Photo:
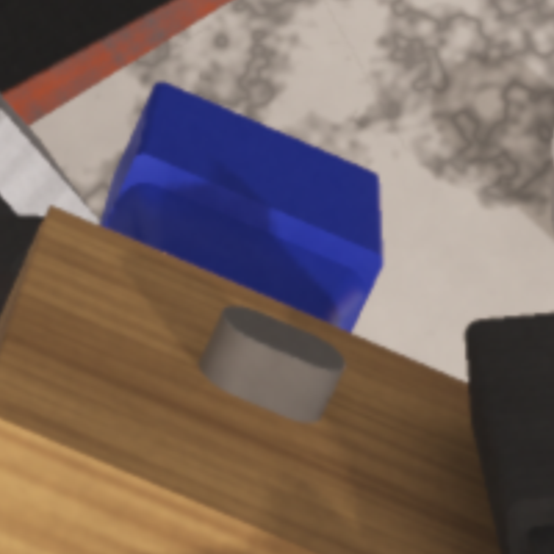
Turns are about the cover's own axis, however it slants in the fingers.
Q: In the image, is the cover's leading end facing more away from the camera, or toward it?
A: Away
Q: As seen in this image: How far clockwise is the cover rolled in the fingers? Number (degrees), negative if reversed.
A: 29
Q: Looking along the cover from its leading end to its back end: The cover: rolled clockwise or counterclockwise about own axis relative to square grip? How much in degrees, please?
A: Counterclockwise, 29°
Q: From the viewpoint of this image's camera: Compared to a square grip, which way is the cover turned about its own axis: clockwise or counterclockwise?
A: Clockwise
